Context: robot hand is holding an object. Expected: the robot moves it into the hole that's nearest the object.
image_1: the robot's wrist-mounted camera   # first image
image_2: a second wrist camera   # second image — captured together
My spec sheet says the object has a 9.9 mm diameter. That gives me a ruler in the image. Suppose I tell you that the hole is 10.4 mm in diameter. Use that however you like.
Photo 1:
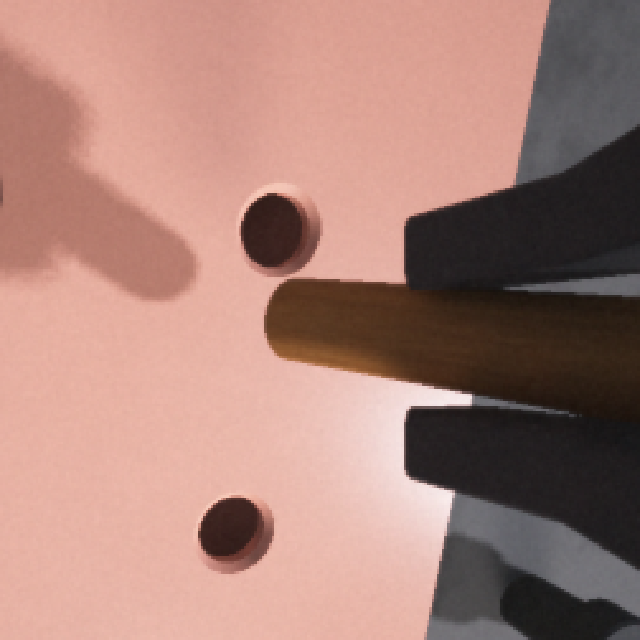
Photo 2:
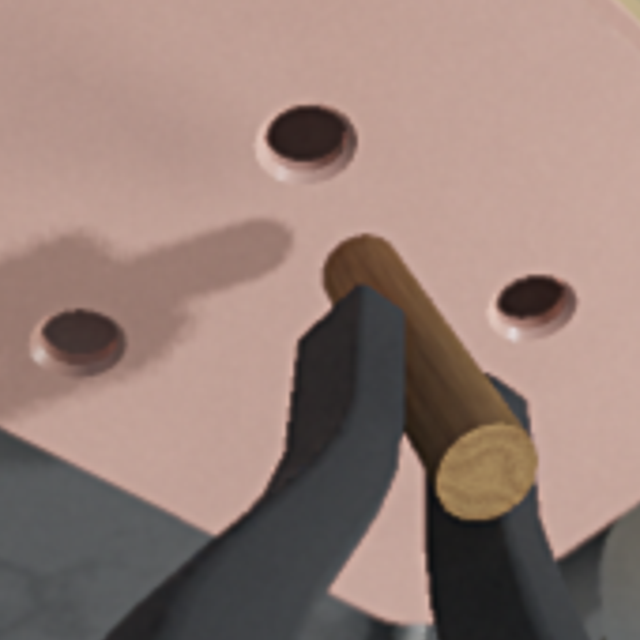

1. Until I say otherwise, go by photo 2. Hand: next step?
Tilt the object's rear end 12 degrees left and 15 degrees away from the camera, pivoting on its tip. Shift the object 4.6 mm left and 10.2 mm toward the camera. Then push it straight in.
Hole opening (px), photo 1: (279, 230)
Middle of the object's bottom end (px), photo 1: (294, 319)
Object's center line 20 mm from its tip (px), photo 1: (451, 338)
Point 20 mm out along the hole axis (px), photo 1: (364, 232)
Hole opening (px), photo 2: (306, 144)
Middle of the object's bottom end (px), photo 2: (361, 272)
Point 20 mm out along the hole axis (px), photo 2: (318, 252)
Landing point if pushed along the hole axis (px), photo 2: (350, 202)
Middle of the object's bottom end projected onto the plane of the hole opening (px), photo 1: (248, 306)
